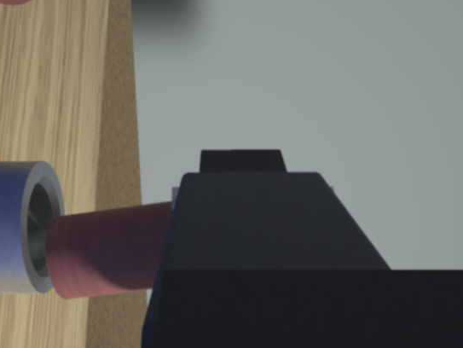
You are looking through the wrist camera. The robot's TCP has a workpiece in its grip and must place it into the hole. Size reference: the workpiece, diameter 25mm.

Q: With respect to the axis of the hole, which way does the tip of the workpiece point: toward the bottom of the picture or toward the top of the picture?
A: Down
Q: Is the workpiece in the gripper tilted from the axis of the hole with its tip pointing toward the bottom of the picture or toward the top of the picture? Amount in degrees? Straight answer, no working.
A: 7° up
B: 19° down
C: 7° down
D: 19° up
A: C
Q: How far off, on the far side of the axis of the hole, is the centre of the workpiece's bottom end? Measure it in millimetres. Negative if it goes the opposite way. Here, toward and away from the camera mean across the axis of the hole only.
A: 4.1
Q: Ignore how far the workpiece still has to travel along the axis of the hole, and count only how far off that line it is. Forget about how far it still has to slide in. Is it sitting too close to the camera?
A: No
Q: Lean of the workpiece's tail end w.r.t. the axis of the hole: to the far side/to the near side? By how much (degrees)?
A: Near side, 4°
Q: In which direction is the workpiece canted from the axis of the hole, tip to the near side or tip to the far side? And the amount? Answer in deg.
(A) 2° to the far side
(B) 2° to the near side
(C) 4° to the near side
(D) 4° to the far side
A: D
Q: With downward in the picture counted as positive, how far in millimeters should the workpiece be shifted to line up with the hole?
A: -9.0 mm
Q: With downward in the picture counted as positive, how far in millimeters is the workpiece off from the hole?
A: +9.0 mm
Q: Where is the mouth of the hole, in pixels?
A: [45, 227]
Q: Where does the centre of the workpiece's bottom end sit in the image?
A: [63, 257]
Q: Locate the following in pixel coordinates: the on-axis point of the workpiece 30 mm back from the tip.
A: [161, 245]
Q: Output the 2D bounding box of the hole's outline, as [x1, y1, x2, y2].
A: [29, 183, 59, 270]
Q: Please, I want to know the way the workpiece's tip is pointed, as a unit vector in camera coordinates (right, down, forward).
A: [-0.99, 0.13, 0.09]
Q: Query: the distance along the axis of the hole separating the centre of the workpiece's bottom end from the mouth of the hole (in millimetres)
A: 3.9 mm
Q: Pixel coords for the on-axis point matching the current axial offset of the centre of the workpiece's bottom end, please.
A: [59, 227]
